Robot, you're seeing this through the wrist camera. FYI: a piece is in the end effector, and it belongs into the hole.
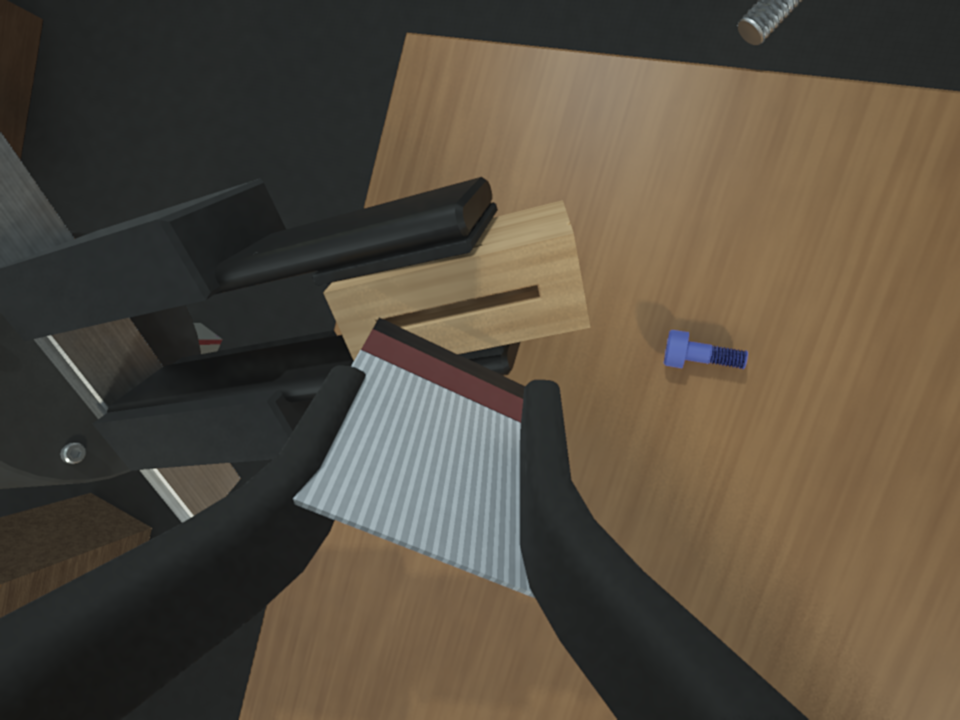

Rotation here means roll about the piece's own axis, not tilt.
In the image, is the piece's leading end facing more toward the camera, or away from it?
Away

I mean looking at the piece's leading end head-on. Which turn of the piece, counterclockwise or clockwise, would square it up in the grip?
Clockwise
